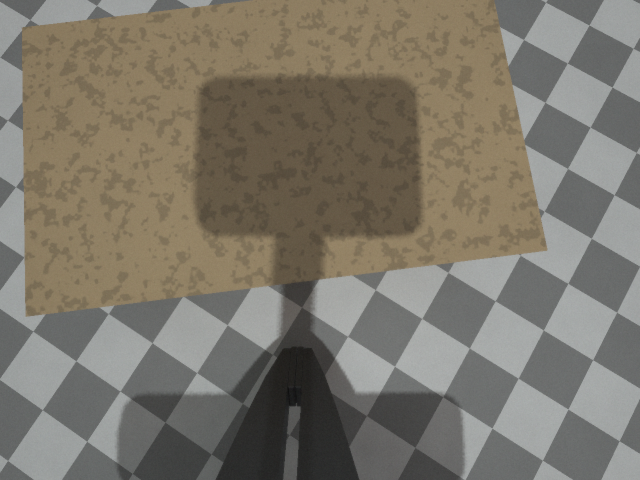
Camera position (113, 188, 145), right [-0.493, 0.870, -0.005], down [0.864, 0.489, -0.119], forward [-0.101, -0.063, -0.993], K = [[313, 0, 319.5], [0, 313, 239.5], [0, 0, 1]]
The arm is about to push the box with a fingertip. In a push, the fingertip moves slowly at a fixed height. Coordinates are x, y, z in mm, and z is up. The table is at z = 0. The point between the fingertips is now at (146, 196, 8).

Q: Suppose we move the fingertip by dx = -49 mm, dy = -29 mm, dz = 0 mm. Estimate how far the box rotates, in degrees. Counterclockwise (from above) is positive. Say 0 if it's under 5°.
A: 0

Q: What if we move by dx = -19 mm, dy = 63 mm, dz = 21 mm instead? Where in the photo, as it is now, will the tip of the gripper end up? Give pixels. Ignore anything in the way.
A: (478, 415)
